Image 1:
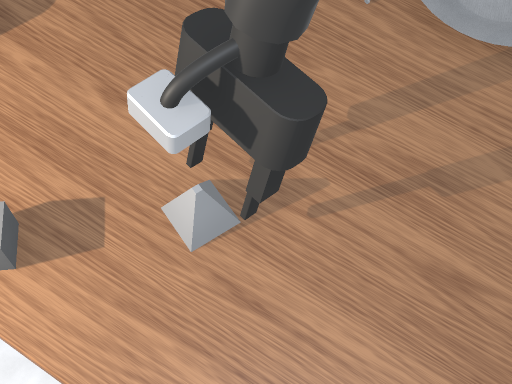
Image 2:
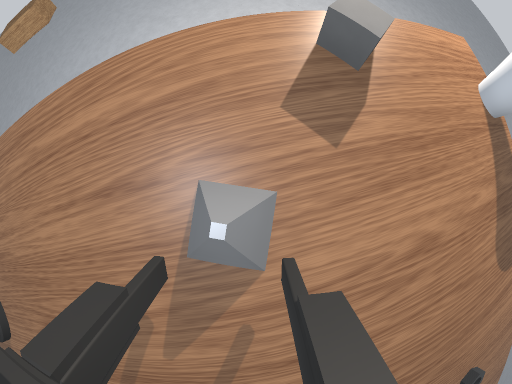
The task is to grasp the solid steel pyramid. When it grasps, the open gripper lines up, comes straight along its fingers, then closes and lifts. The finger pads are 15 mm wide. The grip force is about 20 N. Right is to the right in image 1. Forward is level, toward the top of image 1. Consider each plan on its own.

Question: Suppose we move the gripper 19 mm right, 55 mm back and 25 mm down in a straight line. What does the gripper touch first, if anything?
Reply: The solid steel pyramid

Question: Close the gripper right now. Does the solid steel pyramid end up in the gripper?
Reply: No

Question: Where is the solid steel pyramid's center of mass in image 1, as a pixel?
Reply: (199, 207)

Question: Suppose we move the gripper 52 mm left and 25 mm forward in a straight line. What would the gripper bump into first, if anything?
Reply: The solid steel pyramid

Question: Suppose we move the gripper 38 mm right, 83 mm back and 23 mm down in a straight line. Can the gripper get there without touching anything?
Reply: No.
